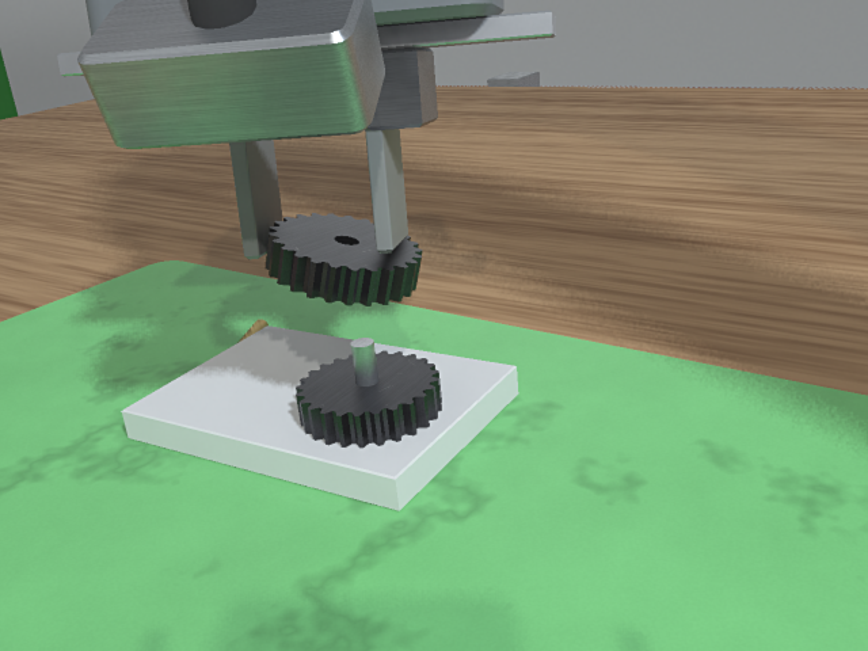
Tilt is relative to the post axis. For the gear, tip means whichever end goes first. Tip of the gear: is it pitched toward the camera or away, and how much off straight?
Away, 4°
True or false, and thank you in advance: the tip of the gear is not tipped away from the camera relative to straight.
False
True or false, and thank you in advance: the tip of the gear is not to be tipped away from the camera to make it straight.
True
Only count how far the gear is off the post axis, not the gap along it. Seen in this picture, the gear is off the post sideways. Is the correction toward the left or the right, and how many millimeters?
Toward the right, 3 mm
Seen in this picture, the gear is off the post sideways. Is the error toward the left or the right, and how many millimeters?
Toward the left, 3 mm
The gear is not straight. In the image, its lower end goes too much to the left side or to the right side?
left
